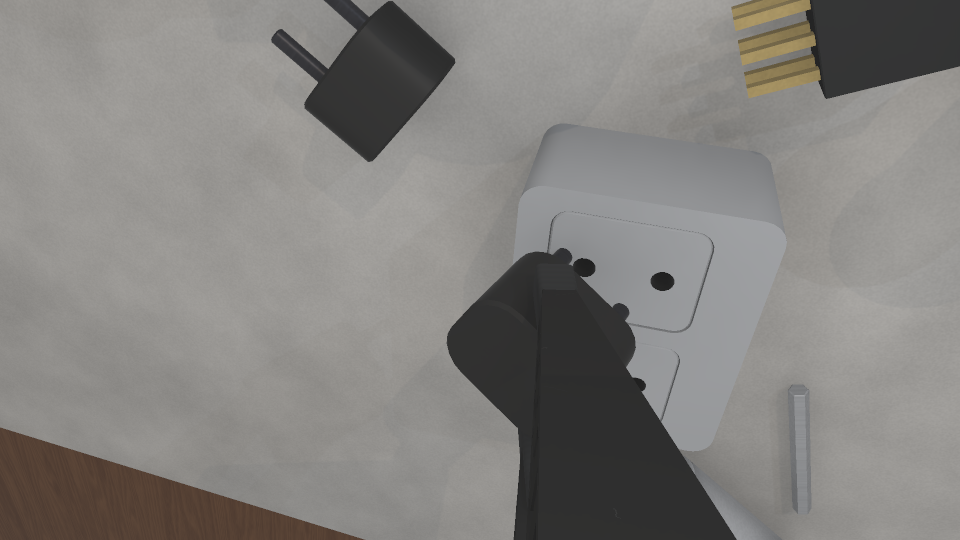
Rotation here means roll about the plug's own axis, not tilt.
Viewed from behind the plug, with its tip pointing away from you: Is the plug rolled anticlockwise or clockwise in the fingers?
Clockwise
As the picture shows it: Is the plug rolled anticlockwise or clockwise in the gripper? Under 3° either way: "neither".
Clockwise
